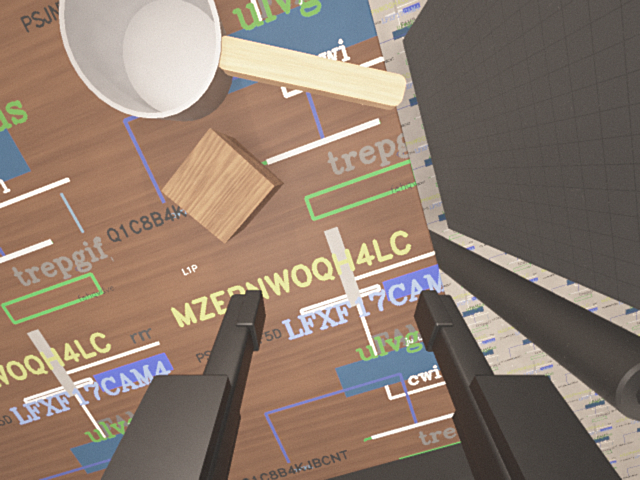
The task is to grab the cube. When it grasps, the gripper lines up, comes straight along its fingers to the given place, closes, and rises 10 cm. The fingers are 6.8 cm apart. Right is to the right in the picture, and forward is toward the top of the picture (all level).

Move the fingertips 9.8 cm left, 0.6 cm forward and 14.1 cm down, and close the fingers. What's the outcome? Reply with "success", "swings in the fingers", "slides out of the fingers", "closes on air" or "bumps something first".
slides out of the fingers

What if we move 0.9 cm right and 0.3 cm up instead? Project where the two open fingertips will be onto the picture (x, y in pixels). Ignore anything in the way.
(284, 306) and (440, 306)

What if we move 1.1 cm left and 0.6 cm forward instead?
(238, 290) and (392, 290)

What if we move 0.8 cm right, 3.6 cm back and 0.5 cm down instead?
(286, 366) and (423, 366)

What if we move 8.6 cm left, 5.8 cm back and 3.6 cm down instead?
(141, 363) and (250, 363)
